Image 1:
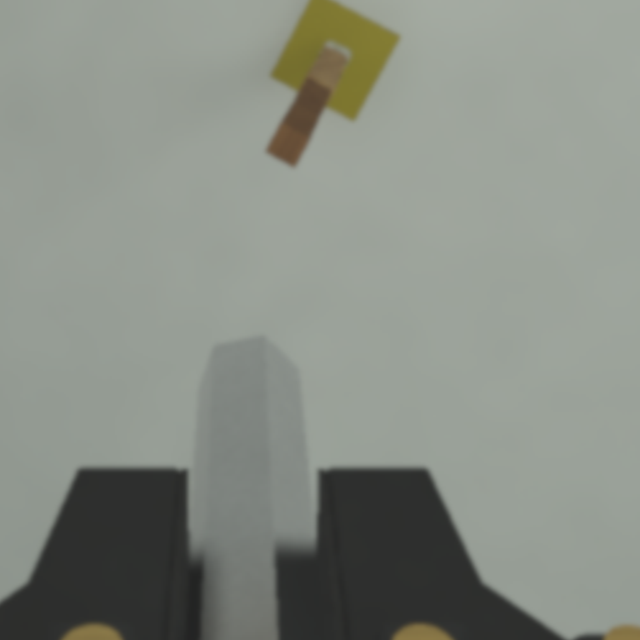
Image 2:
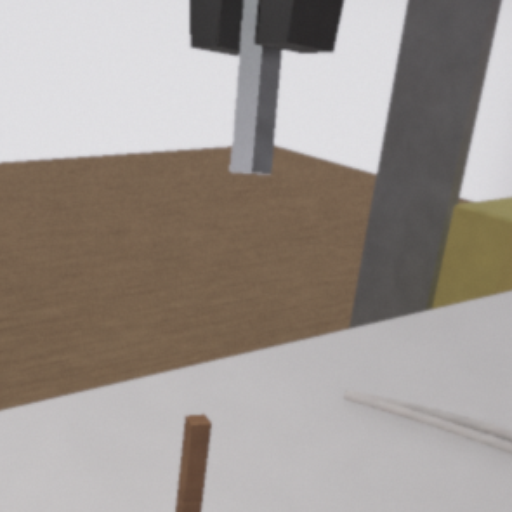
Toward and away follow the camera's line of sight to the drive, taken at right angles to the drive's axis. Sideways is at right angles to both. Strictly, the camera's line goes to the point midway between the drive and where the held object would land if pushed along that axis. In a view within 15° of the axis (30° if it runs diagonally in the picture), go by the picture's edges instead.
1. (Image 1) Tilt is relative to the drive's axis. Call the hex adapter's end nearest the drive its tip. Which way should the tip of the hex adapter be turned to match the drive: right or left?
Right

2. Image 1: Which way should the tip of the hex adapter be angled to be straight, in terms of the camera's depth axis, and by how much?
Away from the camera, 3.6°

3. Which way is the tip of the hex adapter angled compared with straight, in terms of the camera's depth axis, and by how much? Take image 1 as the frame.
Toward the camera, 3.6°

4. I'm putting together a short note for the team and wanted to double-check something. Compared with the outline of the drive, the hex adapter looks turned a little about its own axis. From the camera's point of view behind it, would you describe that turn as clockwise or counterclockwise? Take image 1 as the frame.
Counterclockwise

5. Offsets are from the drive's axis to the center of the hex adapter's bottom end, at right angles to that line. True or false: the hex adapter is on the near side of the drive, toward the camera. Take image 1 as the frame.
False

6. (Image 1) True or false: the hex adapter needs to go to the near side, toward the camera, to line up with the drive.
True

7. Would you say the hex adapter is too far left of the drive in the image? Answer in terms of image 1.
No

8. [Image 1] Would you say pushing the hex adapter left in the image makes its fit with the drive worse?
No
